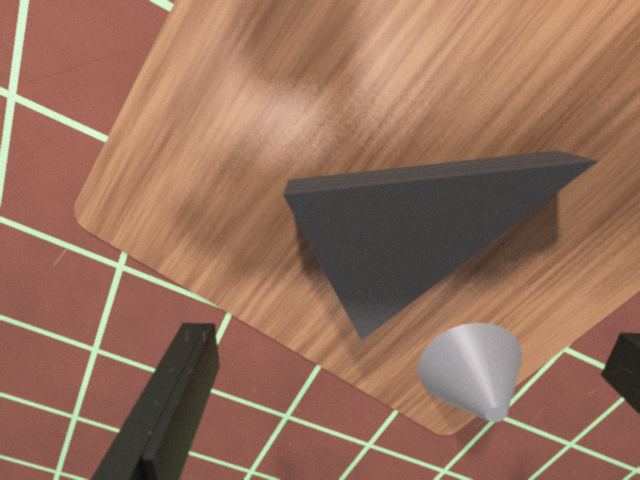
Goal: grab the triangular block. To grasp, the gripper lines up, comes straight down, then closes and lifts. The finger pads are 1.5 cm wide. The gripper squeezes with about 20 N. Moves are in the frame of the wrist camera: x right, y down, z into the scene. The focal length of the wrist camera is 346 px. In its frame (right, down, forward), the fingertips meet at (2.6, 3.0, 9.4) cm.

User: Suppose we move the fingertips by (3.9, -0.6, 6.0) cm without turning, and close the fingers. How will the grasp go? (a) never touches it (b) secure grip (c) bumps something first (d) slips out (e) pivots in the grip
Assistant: c

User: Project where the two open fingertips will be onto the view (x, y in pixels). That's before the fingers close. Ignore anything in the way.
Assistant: (346, 291) and (585, 297)
